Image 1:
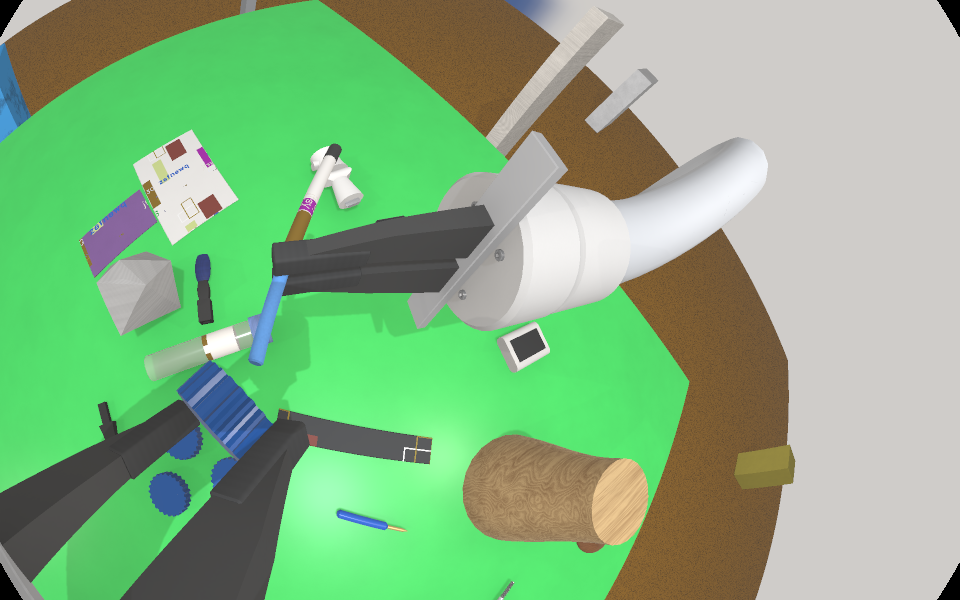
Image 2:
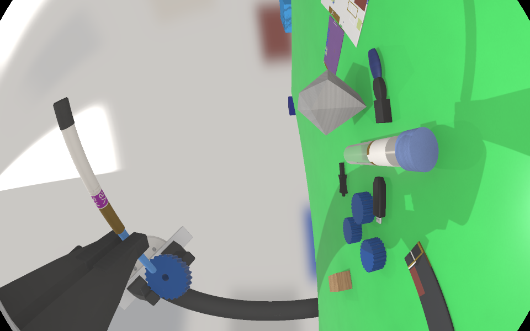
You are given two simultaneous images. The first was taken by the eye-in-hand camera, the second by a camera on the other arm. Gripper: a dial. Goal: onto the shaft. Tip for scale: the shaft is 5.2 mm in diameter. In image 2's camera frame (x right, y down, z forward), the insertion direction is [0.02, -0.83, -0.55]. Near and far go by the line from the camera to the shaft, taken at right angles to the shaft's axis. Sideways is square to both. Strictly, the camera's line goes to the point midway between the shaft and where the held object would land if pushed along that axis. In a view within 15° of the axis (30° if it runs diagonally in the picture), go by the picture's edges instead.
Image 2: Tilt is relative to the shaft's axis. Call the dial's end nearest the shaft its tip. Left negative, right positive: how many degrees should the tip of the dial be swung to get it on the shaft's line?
22°
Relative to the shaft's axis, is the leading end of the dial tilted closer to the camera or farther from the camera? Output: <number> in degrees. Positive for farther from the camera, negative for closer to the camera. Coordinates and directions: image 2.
-24
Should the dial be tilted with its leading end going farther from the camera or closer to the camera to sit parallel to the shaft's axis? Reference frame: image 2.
farther
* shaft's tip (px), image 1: (255, 363)
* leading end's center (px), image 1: (244, 404)
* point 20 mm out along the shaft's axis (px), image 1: (242, 426)
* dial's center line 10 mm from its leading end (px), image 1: (223, 426)
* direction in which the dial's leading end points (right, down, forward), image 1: [0.38, -0.54, 0.75]
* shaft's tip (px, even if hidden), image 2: (153, 270)
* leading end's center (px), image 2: (165, 277)
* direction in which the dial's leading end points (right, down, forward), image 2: [0.14, -0.42, -0.90]
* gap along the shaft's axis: 13.0 mm
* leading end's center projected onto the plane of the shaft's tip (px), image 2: (157, 269)
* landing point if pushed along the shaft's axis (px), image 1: (252, 365)
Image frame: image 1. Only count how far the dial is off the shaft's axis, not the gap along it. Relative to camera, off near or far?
Far
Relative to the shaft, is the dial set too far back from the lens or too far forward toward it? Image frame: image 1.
Too far back from the lens, 3.4 mm.
